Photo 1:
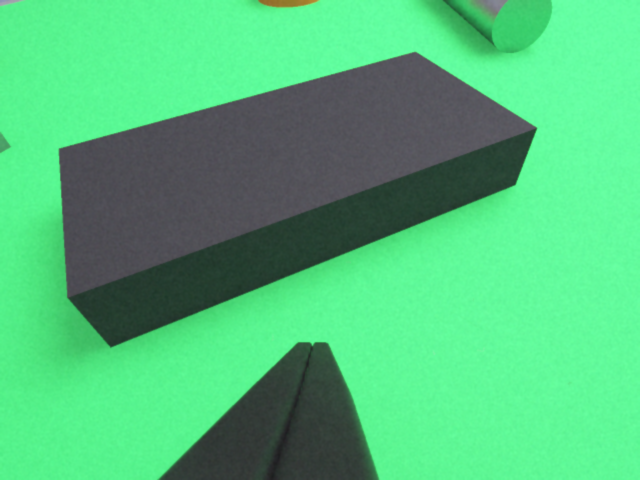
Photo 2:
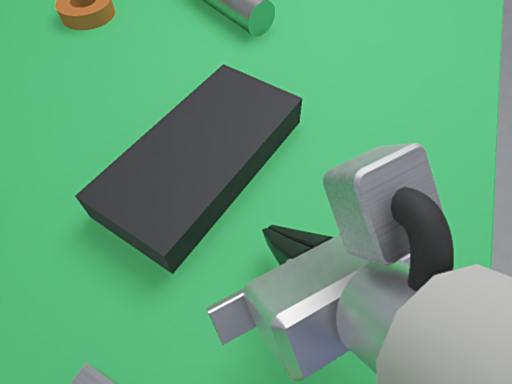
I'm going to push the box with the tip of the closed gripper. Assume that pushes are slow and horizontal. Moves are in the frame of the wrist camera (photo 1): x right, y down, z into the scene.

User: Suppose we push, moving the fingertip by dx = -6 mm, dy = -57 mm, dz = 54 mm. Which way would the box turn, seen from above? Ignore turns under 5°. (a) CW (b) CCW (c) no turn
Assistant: c

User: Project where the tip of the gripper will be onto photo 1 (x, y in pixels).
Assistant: [300, 191]

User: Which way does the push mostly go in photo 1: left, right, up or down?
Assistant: up

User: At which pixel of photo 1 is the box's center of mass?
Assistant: [296, 167]

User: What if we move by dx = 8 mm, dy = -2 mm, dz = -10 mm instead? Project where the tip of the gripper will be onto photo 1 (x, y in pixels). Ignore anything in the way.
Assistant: [340, 368]

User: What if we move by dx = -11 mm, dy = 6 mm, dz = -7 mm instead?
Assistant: [272, 390]
